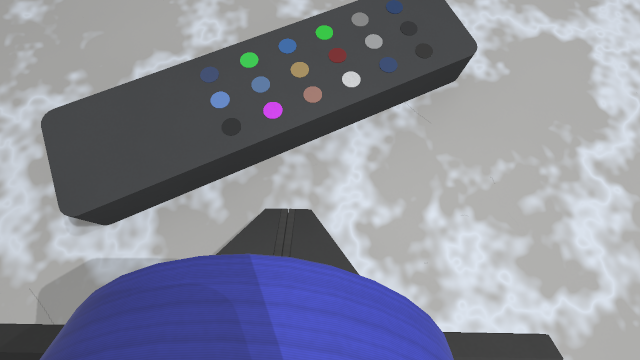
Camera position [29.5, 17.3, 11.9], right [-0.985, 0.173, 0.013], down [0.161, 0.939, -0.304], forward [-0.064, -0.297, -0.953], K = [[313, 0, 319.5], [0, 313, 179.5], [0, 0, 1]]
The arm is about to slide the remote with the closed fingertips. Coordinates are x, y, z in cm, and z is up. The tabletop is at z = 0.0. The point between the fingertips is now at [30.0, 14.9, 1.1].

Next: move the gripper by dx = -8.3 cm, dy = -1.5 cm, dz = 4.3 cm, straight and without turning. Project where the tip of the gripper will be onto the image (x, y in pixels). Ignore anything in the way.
[595, 62]

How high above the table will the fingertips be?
5.4 cm

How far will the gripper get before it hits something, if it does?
All the way

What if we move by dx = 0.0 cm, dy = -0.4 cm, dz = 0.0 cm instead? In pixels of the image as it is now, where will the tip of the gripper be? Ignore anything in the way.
[287, 202]

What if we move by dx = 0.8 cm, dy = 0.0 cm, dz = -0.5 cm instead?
[268, 218]

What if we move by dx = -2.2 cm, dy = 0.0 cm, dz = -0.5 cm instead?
[349, 205]
